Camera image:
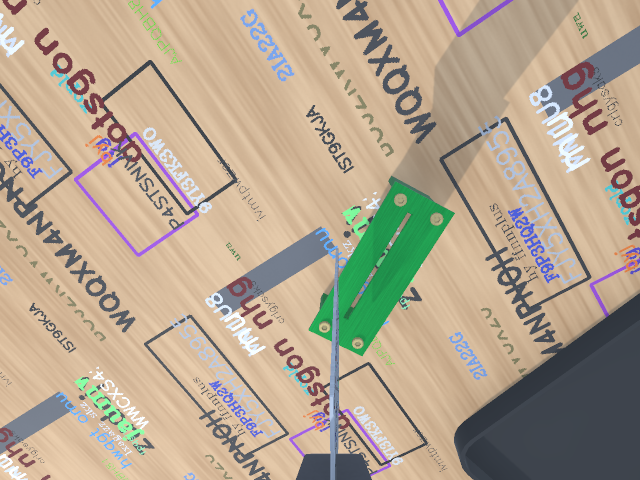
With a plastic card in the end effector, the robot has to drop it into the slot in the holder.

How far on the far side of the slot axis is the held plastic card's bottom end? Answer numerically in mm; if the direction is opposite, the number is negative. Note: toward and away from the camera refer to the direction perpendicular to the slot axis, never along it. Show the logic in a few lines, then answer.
Leading end at [337, 311], slot at [376, 268]
Gap along the axis ≈ 18.6 mm
Pushed straight in, it lands at [338, 292]
Its miss has a component of 20.7 px to the far side
Scale that way ≈ 2.12 px/mm
Offset = 20.7 / 2.12 = 9.8 mm
Final answer: 9.8
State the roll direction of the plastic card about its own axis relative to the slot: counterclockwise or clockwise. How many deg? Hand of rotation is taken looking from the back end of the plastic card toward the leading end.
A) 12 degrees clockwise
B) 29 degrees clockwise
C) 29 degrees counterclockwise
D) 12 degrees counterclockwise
C
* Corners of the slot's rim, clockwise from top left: [407, 213], [411, 215], [348, 318], [344, 316]
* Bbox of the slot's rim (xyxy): [344, 213, 411, 318]
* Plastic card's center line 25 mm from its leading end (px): [336, 345]
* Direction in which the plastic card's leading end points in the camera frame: [0.05, -0.31, 0.95]
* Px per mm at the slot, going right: 2.3
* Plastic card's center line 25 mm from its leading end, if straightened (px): [336, 345]
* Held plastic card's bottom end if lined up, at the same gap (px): [379, 286]
